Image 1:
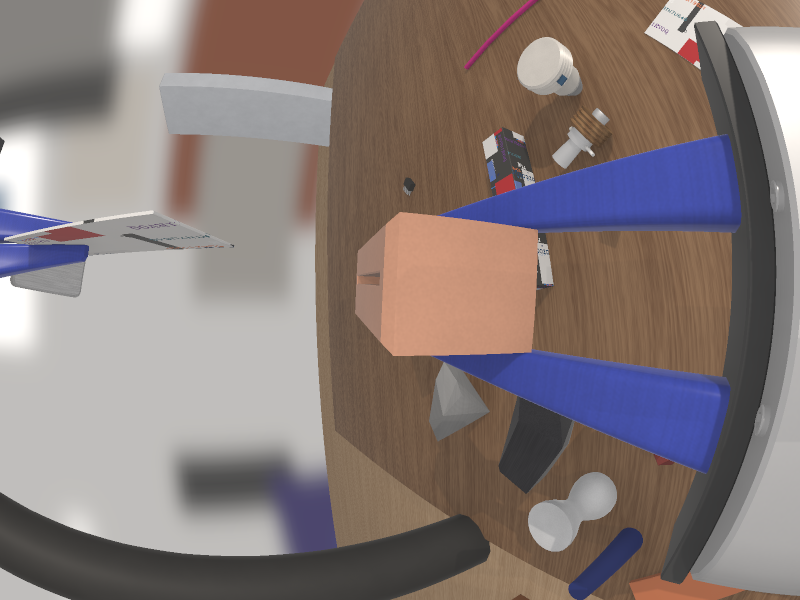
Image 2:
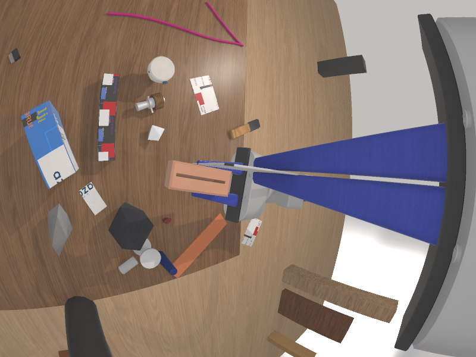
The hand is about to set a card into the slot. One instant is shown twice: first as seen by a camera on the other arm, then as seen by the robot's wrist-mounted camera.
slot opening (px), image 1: [365, 279]
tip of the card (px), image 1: [202, 232]
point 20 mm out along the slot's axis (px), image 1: [300, 276]
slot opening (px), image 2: [201, 178]
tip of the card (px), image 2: [224, 167]
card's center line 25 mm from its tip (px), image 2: [235, 168]
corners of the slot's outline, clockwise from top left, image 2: [176, 173], [225, 181], [224, 183], [176, 176]
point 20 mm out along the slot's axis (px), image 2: [208, 180]
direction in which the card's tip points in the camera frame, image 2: [-0.36, -0.07, 0.93]
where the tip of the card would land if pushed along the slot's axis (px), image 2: [203, 166]
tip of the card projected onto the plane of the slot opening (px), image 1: [367, 237]

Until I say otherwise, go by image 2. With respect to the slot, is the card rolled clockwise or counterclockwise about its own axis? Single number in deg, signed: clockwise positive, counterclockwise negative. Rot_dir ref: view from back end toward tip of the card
-3

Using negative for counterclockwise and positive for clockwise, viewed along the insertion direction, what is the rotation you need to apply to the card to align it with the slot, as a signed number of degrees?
+3°

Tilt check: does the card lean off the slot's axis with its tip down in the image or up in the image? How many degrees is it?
1° up

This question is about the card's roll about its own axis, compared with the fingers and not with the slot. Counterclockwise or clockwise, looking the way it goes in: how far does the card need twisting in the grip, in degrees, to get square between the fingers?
counterclockwise, 4 degrees

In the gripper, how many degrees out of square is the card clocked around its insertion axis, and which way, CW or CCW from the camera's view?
4° CW

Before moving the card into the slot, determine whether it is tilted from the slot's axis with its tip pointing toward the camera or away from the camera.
away

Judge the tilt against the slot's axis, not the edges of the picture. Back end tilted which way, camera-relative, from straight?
Toward the camera.
